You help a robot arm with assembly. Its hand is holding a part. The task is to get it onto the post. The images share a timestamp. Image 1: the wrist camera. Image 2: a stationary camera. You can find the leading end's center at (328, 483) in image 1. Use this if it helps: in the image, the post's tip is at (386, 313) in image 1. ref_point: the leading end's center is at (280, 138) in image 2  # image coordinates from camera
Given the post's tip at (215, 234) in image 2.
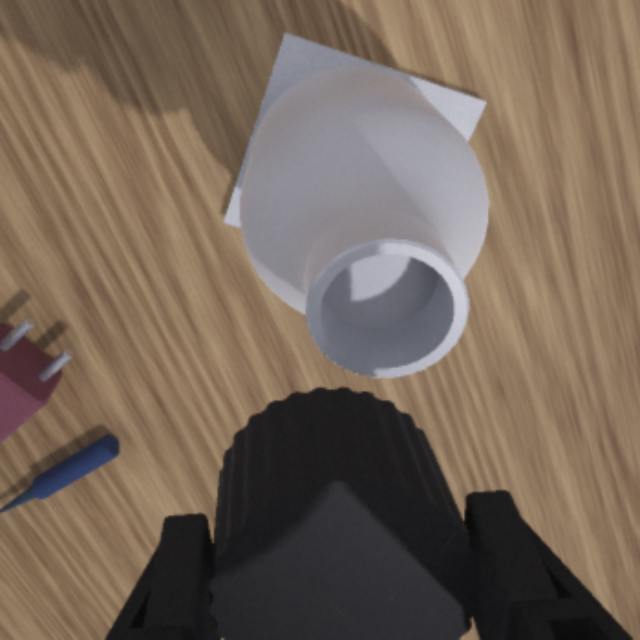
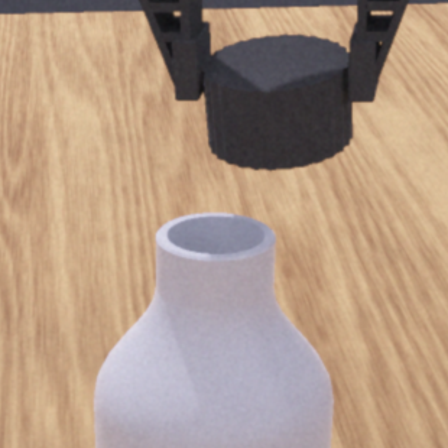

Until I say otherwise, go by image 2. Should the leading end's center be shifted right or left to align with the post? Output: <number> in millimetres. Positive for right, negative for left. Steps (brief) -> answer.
Leading end at (280, 138), post at (215, 234)
Gap along the axis ≈ 20.0 mm
Pushed straight on, it lands at (277, 208)
Its miss has a component of 61.4 px right
Scale that way ≈ 3.73 px/mm
Offset = 61.4 / 3.73 = 16.5 mm
=> -16.5
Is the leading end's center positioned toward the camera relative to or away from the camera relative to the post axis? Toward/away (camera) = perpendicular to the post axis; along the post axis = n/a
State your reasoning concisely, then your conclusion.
Image 2: leading end at (280, 138), post at (215, 234)
Image 1: leading end at (328, 483), post at (386, 313)
Let g be the gap along the axis, d the offset away from image 2's camera, and s the offset to the right in image 2
s ≈ 16.5 mm
In image 2 it looks 25.6 mm out along the axis: 0.92 g + 0.39 d - 0.01 s = 25.6
In image 1 it looks 26.2 mm out along the axis: 0.56 g + 0.83 d - 0.04 s = 26.2
Solving: g = 20.0 mm, d = 18.9 mm
=> Away
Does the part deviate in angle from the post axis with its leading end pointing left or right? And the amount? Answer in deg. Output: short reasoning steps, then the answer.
Leading end at (280, 138)
20 mm back along its center line: (276, 67)
If it were straight, that would be at (283, 64)
The difference has a component of 7.1 px left
At about 3.87 px/mm, that's 7.1 / 3.87 = 1.8 mm
Its back end leans asin(1.8 / 20) = 5° that way, so its leading end points right
=> Right, 5 degrees
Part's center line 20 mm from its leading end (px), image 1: (344, 586)
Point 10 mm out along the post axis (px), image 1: (394, 344)
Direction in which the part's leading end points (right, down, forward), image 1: [-0.02, -0.25, 0.97]
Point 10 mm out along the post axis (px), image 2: (216, 198)
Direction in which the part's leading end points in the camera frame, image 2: [0.10, 0.81, 0.57]
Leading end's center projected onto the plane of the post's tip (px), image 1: (323, 403)
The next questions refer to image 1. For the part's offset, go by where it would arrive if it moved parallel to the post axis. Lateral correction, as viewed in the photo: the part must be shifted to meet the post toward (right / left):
Right
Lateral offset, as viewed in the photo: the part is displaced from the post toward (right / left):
Left
